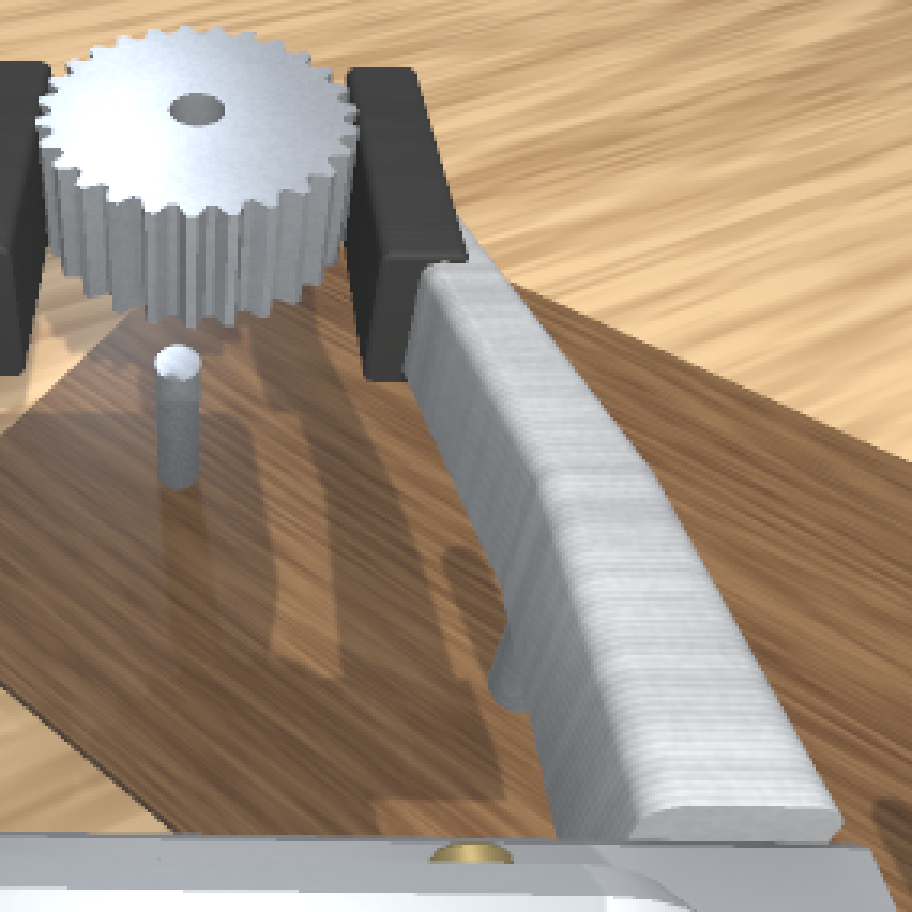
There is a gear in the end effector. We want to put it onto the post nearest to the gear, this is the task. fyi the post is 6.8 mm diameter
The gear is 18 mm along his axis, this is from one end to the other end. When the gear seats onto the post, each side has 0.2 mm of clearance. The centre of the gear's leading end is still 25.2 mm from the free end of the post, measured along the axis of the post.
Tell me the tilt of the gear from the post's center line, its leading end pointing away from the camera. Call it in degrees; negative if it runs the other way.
0
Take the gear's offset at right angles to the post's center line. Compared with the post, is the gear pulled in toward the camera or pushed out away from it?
Pushed out
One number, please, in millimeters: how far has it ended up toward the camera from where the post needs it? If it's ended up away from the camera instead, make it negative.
-4.5 mm
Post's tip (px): [178, 362]
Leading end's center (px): [195, 215]
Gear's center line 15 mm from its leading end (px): [197, 129]
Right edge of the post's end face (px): [200, 362]
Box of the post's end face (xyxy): [155, 345, 200, 380]
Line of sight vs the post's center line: 41 degrees
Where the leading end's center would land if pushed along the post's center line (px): [193, 339]
